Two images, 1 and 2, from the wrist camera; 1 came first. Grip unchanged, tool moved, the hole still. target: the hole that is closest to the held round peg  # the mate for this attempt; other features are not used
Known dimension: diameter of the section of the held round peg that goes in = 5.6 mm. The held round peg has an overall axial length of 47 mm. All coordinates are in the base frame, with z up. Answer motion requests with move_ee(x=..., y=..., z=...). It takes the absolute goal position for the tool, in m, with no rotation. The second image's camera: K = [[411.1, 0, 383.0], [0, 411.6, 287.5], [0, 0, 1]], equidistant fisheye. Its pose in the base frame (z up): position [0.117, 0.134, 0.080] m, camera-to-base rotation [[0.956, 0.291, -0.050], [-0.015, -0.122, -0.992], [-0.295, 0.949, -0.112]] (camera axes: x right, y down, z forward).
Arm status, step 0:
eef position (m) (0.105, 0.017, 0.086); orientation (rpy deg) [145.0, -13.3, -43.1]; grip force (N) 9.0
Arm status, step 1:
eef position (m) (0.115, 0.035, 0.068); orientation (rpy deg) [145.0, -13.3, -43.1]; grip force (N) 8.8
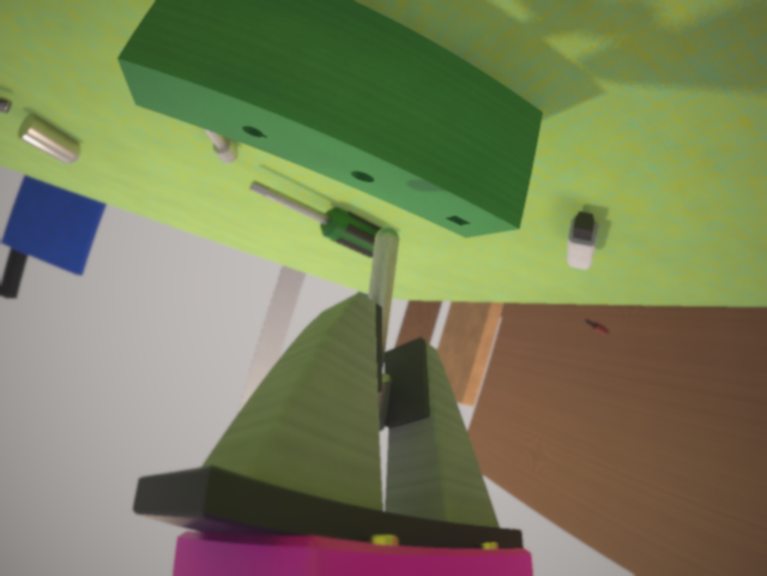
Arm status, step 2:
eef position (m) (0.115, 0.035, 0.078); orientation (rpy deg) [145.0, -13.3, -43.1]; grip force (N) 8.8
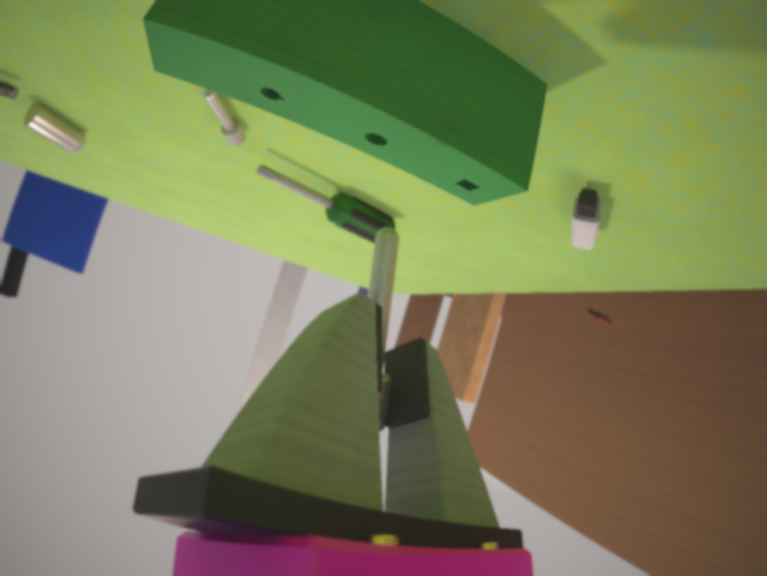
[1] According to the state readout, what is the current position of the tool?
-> (0.115, 0.035, 0.078)
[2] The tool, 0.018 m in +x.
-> move_ee(x=0.133, y=0.035, z=0.078)
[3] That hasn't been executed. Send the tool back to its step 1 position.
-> move_ee(x=0.115, y=0.035, z=0.068)
